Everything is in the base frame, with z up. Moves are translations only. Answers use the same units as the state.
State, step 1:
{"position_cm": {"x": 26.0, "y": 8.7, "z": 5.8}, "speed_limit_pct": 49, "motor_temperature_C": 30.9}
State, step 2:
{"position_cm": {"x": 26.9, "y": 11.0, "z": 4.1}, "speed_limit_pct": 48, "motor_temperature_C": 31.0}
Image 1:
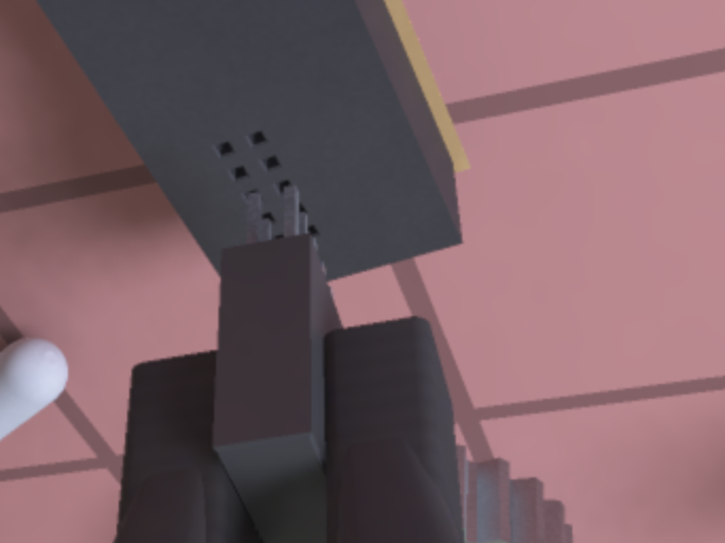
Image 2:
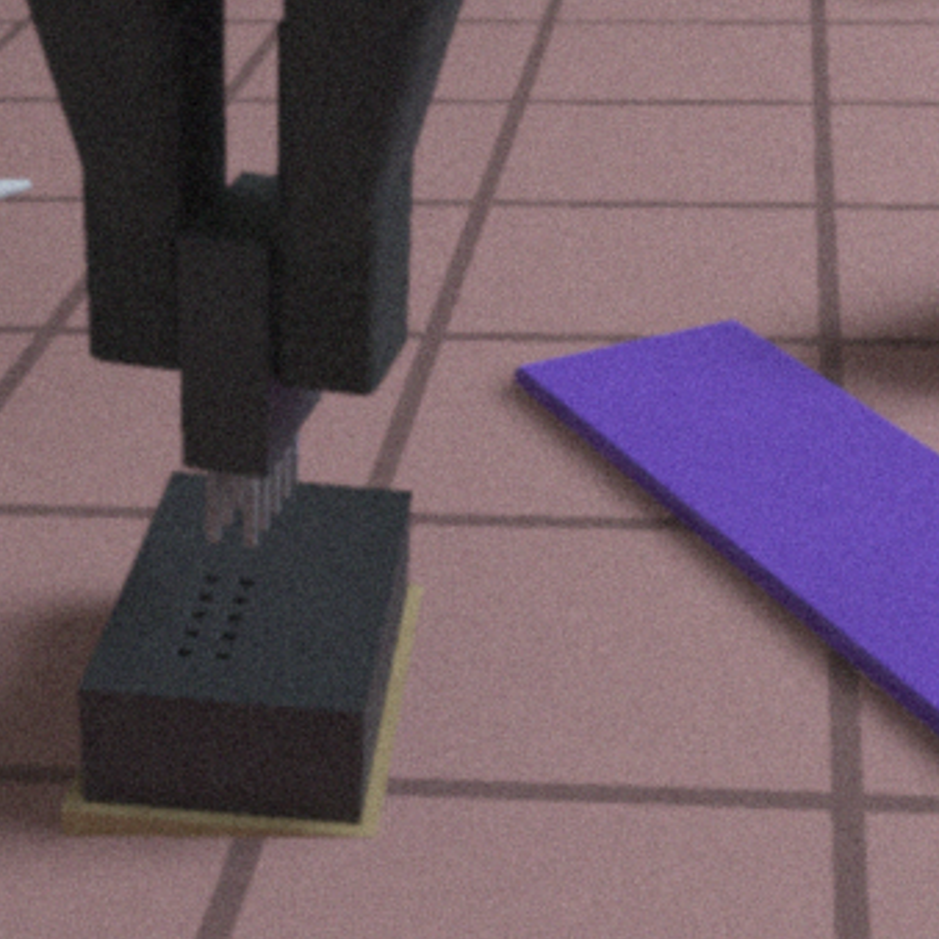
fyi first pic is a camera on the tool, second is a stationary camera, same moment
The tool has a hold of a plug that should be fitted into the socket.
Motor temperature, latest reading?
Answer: 31.0 C

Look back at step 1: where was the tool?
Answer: {"x": 26.0, "y": 8.7, "z": 5.8}
